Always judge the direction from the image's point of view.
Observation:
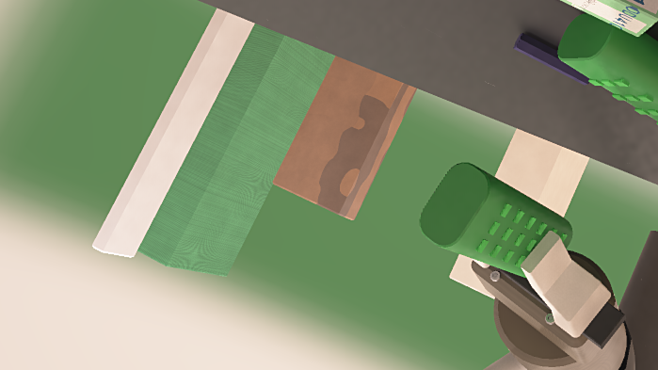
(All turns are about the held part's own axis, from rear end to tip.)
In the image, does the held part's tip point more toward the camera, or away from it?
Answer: toward
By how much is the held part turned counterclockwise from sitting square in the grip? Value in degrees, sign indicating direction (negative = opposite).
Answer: 0.0
